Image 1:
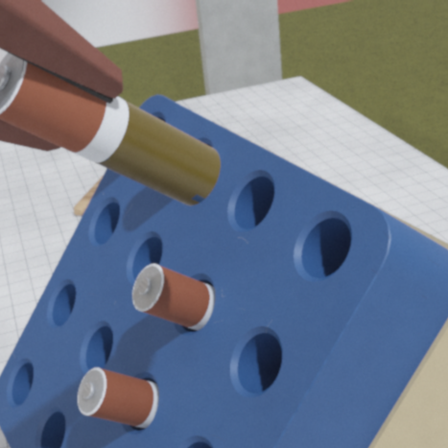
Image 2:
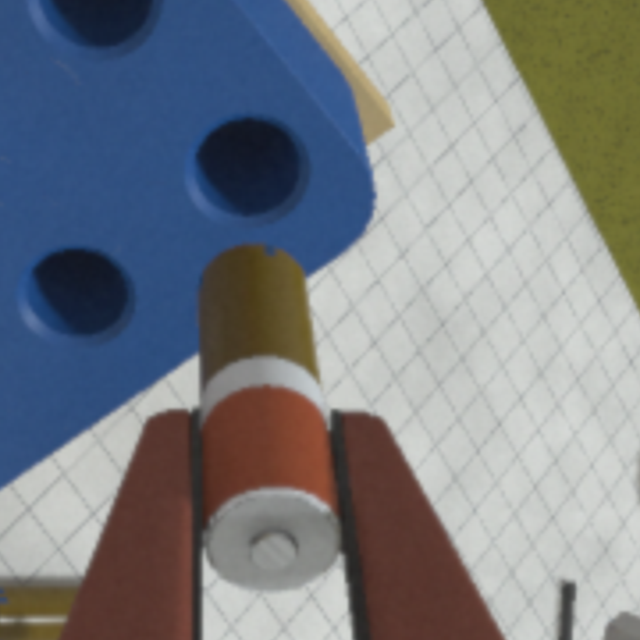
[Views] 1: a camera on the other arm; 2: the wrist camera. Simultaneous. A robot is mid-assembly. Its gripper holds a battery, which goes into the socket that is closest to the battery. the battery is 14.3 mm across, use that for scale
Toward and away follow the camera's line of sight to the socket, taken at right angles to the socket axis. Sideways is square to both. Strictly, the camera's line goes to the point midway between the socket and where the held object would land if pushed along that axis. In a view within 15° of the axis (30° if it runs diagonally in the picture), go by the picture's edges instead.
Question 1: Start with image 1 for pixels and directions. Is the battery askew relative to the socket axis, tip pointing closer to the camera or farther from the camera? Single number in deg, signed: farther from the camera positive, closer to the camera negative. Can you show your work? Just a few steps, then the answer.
If it were straight, the battery would be seen about 56° from end-on
It's seen about 55° from end-on
Its tail end leans 56 - 55 = 1° closer to the camera, so its tip points farther from the camera
=> 1

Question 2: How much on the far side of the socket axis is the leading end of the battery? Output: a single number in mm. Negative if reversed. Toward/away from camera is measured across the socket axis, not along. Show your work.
Image 1: tip at (200, 176), socket at (321, 245)
Image 2: tip at (252, 289), socket at (247, 172)
Let g be the gap along the axis, d the offset away from image 1's camera, and s the offset downward in image 1
s ≈ -1.6 mm
In image 1 it looks 32.0 mm out along the axis: 0.72 g + 0.7 d = 32.0
In image 2 it looks 15.1 mm out along the axis: 0.43 g - 0.71 d + 0.55 s = 15.1
Solving: g = 41.7 mm, d = 2.8 mm
=> 2.8
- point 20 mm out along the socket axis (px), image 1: (269, 219)
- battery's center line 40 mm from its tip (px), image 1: (50, 102)
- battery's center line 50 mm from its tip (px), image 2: (273, 544)
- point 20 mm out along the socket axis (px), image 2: (251, 232)
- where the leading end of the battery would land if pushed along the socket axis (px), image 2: (242, 153)
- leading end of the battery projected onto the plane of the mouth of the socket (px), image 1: (318, 237)
